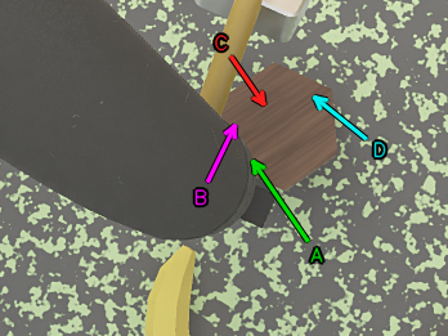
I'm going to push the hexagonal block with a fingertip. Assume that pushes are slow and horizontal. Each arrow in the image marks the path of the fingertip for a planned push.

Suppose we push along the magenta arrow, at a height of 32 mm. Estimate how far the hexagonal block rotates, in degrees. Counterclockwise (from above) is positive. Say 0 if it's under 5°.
-24
